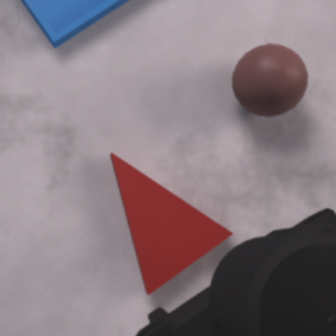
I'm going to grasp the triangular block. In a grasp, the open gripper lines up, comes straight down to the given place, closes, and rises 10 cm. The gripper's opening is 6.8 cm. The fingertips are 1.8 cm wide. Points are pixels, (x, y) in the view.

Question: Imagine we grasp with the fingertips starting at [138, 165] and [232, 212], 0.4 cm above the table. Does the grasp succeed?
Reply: No
